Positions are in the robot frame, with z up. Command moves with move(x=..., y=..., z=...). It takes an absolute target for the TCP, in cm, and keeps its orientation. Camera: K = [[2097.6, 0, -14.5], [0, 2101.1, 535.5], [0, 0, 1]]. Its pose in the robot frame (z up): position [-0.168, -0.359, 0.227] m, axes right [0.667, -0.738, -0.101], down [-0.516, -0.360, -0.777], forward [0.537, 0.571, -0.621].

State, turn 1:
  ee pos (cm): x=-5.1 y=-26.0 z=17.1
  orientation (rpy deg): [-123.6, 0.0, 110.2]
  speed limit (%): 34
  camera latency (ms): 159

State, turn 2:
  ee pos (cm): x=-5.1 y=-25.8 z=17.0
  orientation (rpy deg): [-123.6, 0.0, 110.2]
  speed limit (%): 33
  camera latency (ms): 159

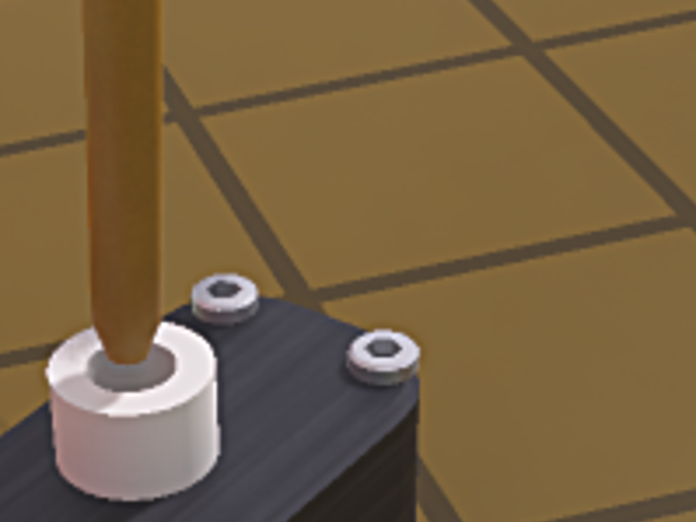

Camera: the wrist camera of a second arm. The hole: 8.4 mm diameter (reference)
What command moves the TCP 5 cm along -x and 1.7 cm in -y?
move(x=-10.1, y=-27.5, z=17.0)

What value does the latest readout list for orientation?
[-123.6, 0.0, 110.2]
